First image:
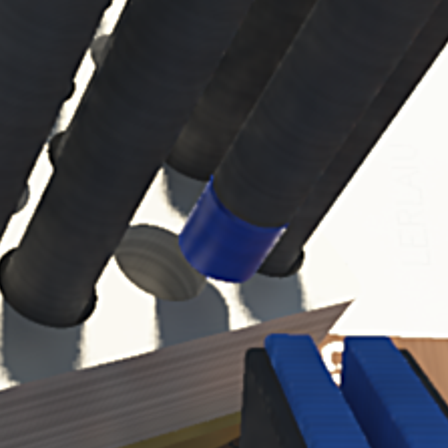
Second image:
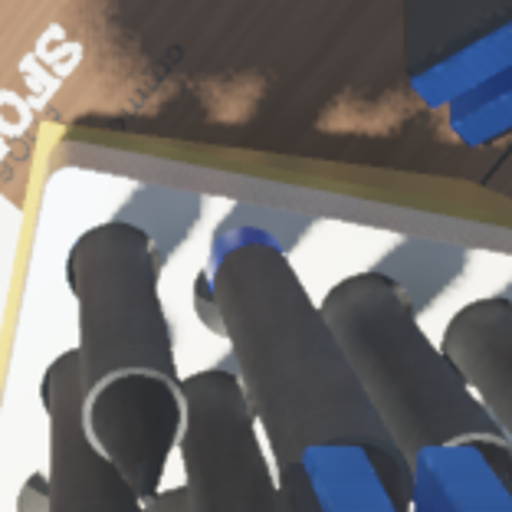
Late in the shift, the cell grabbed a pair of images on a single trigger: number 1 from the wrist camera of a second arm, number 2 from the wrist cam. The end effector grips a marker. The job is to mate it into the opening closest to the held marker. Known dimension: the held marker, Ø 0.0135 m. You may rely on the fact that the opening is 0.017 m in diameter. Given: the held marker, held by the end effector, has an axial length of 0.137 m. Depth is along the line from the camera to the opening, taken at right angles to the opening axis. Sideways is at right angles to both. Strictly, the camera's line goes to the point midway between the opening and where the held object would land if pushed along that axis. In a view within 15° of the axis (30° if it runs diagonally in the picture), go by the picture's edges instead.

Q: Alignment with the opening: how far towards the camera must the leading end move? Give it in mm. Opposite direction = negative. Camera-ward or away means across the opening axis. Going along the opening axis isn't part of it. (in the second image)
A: -7
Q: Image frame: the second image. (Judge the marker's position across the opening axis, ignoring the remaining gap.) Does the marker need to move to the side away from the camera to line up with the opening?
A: Yes
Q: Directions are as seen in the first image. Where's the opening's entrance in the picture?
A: (160, 261)
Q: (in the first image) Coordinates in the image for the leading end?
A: (215, 255)
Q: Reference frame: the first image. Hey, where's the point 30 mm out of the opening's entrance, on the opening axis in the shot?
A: (239, 128)
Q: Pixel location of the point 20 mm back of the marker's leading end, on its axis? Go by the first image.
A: (272, 165)
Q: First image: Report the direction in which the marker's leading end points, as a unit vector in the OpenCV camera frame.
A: [-0.34, 0.61, 0.72]
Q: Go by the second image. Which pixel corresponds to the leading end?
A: (245, 265)
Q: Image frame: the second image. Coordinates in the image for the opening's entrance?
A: (239, 294)
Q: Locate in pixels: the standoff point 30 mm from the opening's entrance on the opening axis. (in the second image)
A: (259, 341)
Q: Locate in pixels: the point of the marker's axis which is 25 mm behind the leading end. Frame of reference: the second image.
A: (262, 302)
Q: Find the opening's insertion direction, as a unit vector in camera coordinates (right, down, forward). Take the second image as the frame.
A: [0.00, -0.34, 0.94]
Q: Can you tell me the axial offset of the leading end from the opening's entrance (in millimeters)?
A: 9
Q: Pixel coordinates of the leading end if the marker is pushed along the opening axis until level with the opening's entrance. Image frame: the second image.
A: (239, 252)
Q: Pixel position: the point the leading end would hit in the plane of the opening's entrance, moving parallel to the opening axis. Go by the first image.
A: (191, 292)
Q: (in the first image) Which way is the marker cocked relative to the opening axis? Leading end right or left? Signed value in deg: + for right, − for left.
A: 0
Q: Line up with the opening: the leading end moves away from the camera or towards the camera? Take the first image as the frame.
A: Away
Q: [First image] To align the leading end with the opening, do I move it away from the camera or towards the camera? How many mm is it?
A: 3 mm away
